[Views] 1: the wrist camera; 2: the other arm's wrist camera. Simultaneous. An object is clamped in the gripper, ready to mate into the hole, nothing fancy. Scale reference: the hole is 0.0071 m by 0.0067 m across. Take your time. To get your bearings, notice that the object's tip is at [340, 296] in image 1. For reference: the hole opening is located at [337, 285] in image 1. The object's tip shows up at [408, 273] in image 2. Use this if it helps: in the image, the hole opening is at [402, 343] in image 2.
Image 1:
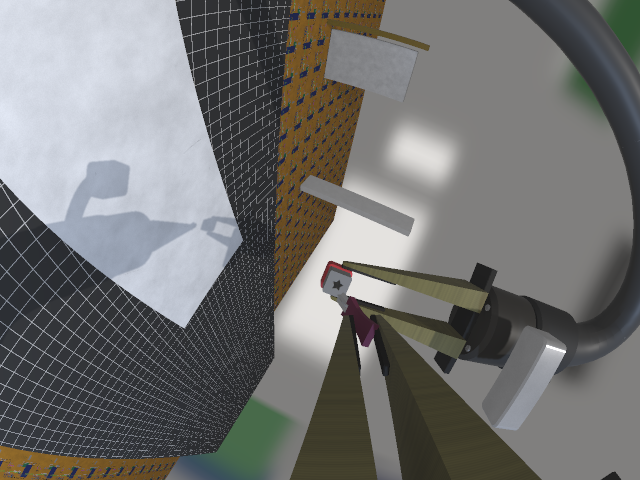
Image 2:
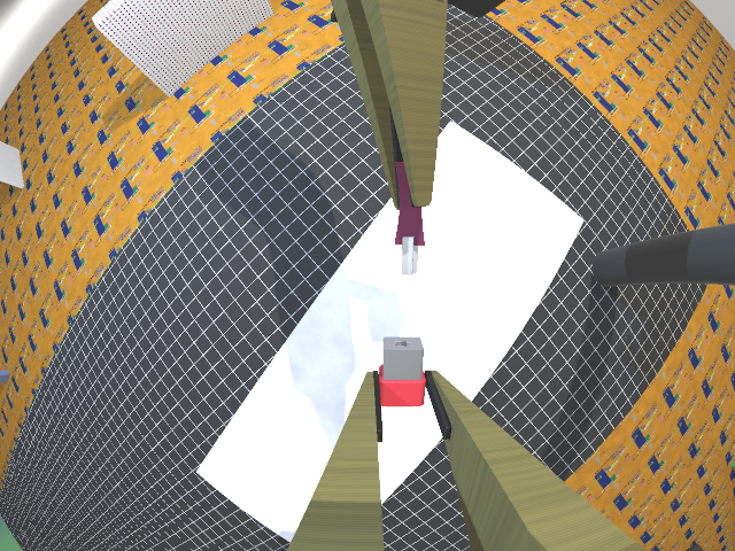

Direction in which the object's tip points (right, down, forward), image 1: [-0.23, -0.23, 0.94]

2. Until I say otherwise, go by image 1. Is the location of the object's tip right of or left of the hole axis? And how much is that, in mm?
Right, 1 mm

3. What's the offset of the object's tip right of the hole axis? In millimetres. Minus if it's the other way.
1

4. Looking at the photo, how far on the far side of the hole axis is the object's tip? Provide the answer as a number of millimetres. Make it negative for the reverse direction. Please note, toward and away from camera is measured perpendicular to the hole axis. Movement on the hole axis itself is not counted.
-1

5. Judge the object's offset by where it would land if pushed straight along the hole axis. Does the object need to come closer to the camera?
No.
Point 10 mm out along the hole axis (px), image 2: [403, 318]

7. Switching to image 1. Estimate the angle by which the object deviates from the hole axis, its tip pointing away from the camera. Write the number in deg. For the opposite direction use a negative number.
-9

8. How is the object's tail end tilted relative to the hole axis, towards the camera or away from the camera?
Away
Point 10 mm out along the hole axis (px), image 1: [338, 289]
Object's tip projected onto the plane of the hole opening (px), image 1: [338, 283]

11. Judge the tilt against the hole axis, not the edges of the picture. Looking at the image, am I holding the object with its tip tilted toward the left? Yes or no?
Yes

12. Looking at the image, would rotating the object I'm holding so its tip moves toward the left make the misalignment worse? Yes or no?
Yes
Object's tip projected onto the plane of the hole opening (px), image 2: [406, 343]
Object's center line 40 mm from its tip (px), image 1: [369, 334]
